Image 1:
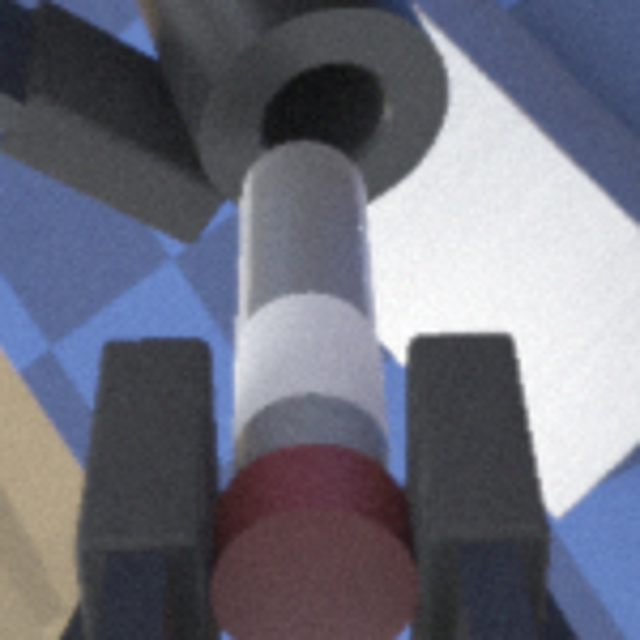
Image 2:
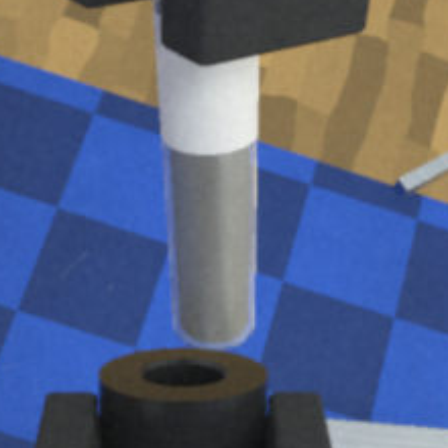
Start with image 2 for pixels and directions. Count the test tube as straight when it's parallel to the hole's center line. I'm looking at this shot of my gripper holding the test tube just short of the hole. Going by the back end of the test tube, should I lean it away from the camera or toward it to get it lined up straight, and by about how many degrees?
Away from the camera, 21°
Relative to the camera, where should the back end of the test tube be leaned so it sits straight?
Away from the camera
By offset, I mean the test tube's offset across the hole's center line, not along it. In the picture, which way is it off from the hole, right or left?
right
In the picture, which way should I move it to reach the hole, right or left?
left
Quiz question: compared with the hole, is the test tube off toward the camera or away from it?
Toward it
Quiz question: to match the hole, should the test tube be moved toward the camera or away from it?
Away from it
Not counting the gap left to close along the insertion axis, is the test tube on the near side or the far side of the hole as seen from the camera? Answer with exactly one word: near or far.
near
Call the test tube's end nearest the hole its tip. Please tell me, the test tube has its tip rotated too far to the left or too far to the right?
Too far to the right.
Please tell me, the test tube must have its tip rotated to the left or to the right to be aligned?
To the left.
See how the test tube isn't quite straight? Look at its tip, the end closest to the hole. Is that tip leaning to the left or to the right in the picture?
Right
